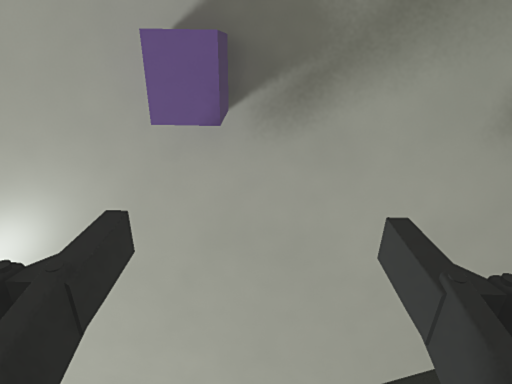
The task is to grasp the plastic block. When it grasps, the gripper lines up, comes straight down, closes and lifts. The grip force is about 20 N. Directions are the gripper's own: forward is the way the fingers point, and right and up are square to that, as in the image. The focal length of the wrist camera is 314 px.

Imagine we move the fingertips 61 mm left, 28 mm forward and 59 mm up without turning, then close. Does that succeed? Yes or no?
Yes
